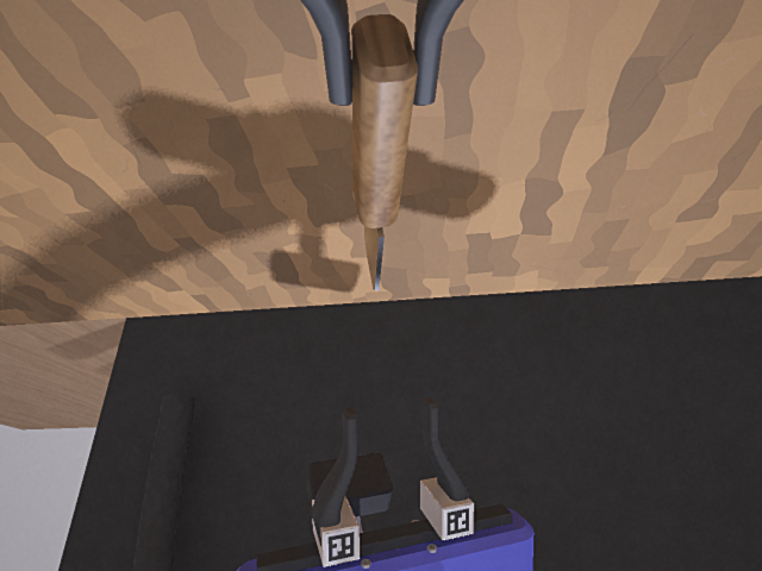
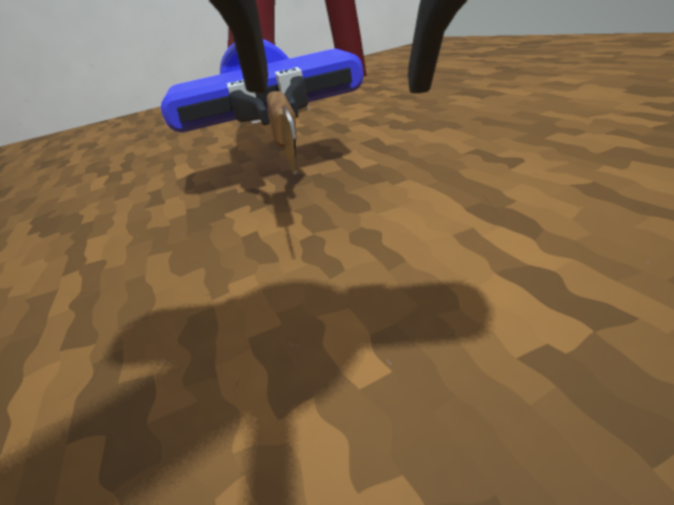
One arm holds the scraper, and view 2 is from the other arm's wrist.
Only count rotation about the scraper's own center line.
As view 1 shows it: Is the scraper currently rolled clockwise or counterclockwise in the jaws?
Counterclockwise
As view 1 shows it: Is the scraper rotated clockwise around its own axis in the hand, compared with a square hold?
No
